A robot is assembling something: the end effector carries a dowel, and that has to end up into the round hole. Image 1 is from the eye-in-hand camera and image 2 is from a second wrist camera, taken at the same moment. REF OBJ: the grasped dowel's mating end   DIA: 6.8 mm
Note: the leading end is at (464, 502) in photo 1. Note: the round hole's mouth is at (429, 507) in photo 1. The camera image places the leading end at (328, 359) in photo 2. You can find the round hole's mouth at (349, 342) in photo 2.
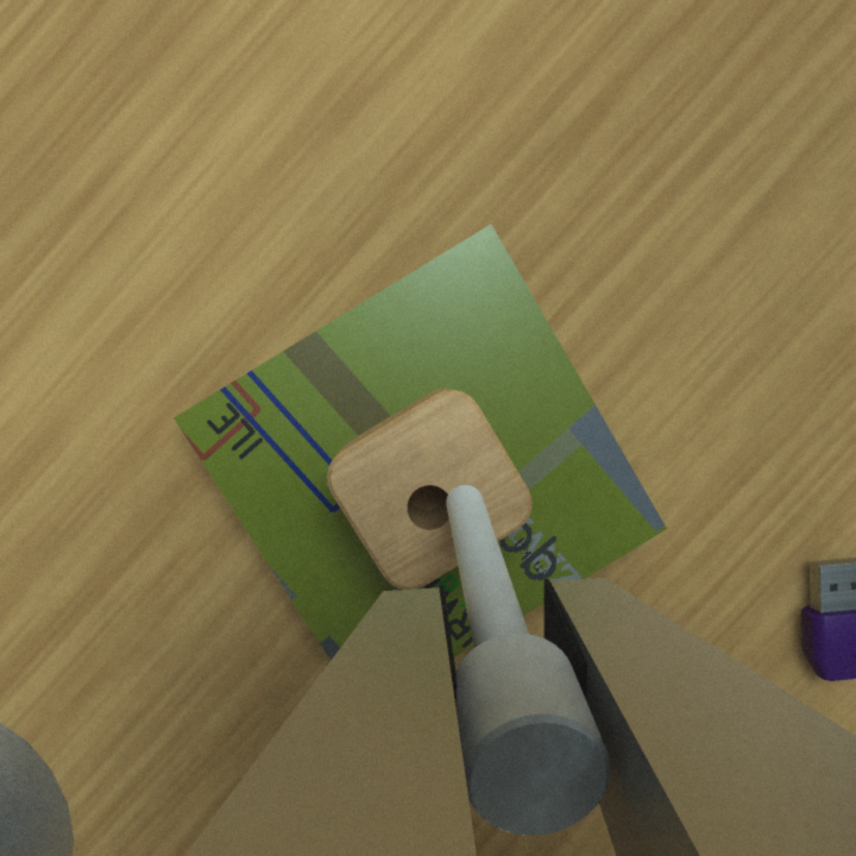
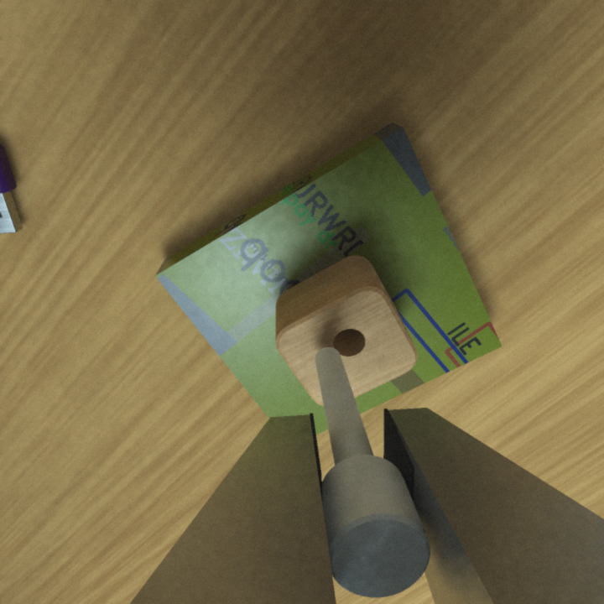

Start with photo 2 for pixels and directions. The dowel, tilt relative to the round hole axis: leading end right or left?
Left
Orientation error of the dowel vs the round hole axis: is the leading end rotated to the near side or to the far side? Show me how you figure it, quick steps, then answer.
If it were straight, the dowel would be seen about 34° from end-on
It's seen about 23° from end-on
Its back end leans 34 - 23 = 11° to the near side, so its leading end points to the far side
So: Far side
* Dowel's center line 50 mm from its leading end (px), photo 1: (508, 665)
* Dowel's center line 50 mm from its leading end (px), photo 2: (358, 477)
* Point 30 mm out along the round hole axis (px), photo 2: (368, 415)
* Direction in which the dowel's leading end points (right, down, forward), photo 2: [-0.04, -0.28, 0.96]
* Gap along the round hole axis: 5.0 mm
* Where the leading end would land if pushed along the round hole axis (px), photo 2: (326, 349)
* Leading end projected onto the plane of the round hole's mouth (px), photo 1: (462, 497)
